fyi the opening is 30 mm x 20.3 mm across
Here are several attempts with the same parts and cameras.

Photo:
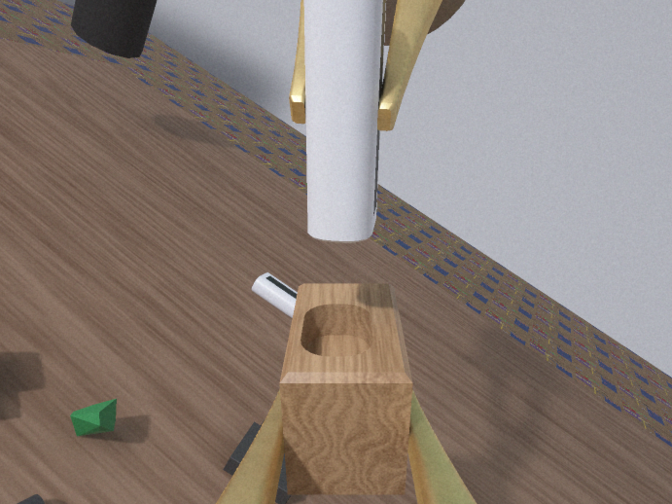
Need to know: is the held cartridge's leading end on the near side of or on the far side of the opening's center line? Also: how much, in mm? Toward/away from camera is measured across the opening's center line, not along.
6.4 mm to the far side
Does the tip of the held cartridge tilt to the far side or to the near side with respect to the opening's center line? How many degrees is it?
0°
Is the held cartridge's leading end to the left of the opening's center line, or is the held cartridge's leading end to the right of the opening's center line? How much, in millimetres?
1.9 mm right
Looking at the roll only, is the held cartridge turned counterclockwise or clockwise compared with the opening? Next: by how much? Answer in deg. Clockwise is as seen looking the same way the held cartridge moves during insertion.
8° clockwise

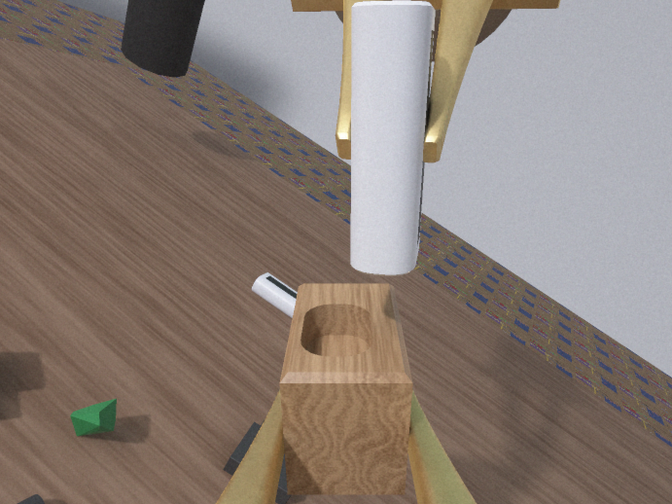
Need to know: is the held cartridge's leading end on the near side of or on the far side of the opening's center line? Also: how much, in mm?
2.6 mm to the far side
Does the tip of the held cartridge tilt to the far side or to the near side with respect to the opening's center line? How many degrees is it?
0°
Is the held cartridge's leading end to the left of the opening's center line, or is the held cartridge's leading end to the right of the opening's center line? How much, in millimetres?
13.5 mm right
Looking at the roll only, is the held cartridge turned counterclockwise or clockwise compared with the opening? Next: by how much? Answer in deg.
11° clockwise

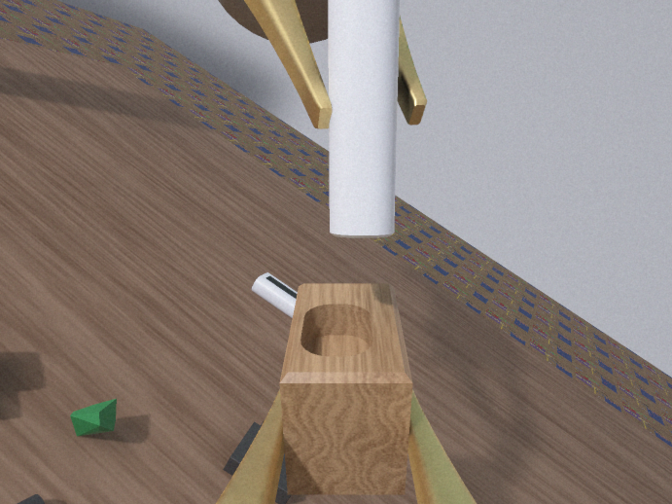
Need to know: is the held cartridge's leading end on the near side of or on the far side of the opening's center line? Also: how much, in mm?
6.4 mm to the far side
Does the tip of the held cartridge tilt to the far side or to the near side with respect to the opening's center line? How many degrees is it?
12° to the near side
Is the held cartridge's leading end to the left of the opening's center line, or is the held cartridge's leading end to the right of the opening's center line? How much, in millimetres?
7.0 mm right
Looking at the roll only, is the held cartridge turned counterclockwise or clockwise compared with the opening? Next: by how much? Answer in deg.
3° clockwise

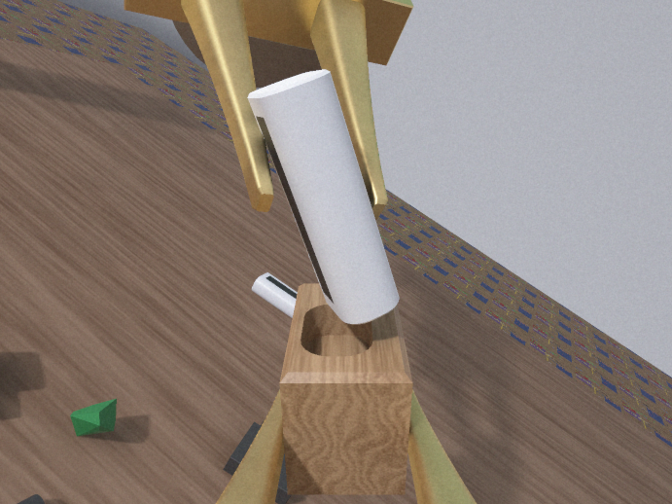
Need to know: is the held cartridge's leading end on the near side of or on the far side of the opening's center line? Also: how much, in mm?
0.8 mm to the far side
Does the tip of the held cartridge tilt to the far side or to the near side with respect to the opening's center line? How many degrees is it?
2° to the far side
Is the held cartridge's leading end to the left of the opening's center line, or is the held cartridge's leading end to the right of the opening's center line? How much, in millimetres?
7.0 mm right
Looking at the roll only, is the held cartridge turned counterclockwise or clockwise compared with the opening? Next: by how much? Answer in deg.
21° counterclockwise

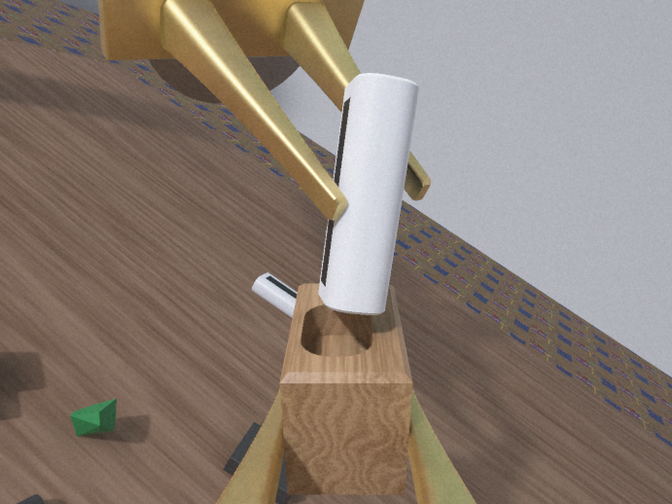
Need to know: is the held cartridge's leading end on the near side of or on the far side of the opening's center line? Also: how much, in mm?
3.1 mm to the far side
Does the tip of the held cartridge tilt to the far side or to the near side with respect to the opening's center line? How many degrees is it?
16° to the near side
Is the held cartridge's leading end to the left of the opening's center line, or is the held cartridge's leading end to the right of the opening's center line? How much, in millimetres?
3.7 mm right
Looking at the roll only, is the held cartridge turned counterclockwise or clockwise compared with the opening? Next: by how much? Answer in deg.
9° counterclockwise

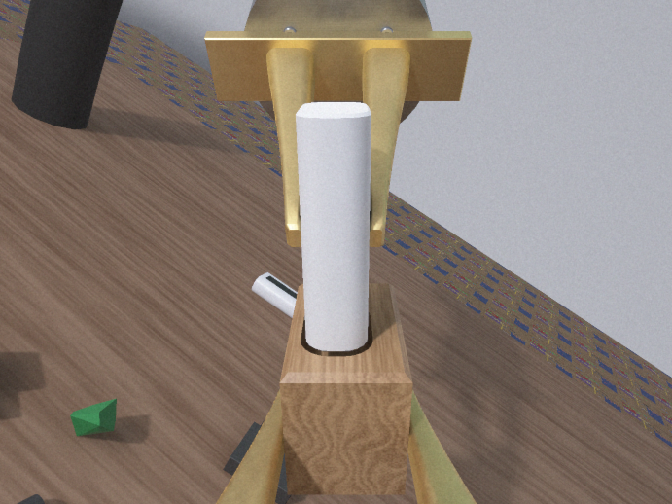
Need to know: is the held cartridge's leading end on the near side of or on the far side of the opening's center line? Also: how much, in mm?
0.5 mm to the near side
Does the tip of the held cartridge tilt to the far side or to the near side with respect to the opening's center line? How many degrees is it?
0°
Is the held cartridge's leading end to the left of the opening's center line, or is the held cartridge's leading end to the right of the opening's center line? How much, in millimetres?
0.0 mm
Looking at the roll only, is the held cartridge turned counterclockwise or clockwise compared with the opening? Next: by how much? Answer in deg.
0°

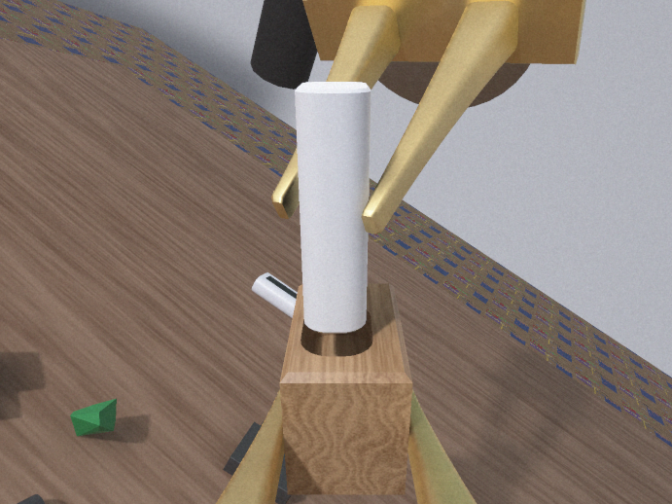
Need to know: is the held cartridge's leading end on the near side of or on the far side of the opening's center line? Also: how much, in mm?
1.2 mm to the far side
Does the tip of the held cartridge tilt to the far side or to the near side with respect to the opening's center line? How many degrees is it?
0°
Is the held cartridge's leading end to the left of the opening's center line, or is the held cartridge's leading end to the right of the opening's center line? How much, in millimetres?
0.4 mm left
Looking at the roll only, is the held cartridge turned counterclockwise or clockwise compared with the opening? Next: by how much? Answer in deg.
0°

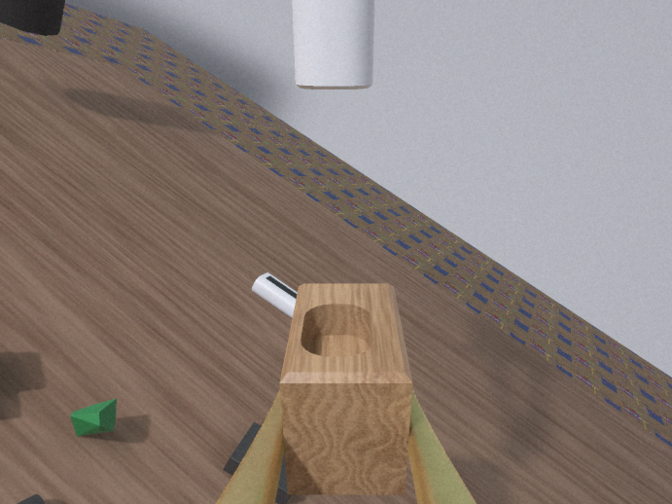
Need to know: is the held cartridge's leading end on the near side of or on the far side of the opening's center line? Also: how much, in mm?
0.0 mm
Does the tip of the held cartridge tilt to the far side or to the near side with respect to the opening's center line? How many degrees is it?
0°
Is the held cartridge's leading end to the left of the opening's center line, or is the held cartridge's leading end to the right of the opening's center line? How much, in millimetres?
0.0 mm
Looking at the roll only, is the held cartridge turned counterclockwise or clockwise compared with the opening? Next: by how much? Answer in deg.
0°
